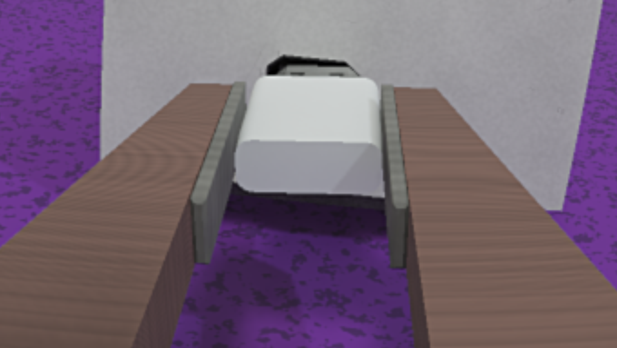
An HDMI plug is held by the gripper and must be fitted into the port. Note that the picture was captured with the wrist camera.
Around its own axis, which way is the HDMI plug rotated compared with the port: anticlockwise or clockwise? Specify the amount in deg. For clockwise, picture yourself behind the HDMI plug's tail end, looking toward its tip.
Anticlockwise, 5 deg

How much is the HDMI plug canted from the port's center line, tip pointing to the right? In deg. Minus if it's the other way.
0

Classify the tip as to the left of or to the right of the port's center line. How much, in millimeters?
Right, 0.9 mm

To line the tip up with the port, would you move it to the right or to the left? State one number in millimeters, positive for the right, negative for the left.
-0.9
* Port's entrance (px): [312, 74]
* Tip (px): [317, 79]
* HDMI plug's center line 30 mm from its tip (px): [309, 154]
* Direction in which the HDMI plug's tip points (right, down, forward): [-0.02, -0.23, 0.97]
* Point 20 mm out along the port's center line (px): [307, 119]
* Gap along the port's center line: 2.2 mm
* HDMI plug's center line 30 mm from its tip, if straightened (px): [309, 154]
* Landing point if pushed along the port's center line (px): [318, 75]
